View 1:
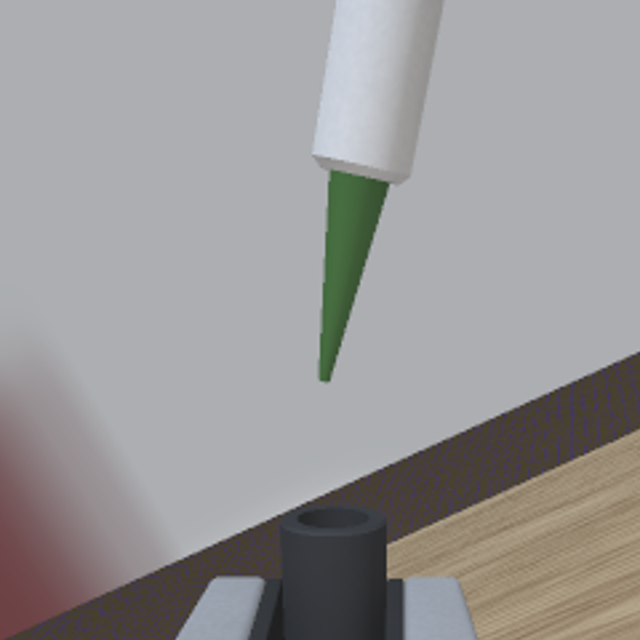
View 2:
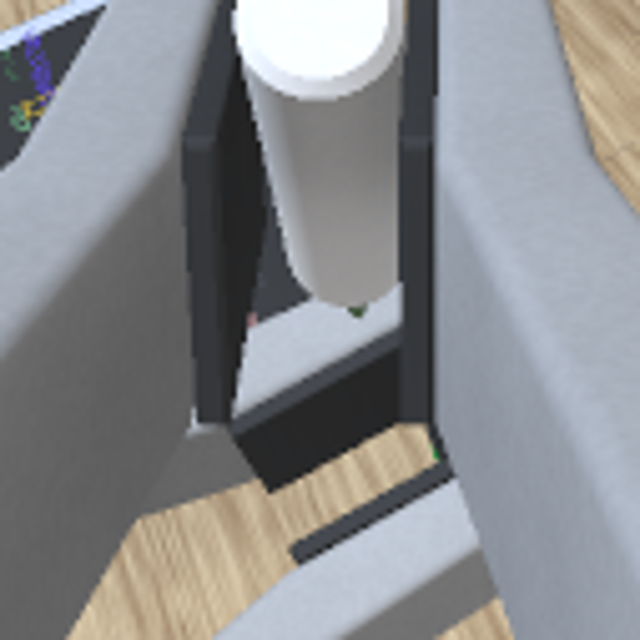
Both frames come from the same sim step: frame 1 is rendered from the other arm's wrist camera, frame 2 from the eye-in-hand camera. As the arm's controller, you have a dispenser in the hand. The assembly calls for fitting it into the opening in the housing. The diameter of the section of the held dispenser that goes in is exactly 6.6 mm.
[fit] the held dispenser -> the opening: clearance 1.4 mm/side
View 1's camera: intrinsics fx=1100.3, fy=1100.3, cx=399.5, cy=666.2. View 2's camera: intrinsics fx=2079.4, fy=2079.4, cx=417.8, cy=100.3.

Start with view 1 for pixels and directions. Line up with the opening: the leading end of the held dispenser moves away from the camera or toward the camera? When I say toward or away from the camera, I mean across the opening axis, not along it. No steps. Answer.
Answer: Away

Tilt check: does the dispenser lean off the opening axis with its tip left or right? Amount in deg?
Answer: Left, 11.7 degrees

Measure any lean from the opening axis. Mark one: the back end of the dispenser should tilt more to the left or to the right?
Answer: left
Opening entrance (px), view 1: [333, 518]
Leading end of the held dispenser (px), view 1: [323, 380]
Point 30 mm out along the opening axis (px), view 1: [327, 270]
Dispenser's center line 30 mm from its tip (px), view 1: [374, 90]
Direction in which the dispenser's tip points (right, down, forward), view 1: [-0.20, 0.90, 0.38]
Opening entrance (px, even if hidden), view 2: [467, 341]
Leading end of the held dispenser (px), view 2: [357, 312]
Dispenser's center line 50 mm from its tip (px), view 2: [336, 145]
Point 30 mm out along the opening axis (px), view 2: [436, 213]
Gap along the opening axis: 18.9 mm
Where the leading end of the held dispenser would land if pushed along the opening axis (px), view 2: [383, 385]
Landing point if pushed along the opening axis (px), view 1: [328, 540]

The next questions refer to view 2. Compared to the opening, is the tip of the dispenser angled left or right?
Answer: Left.
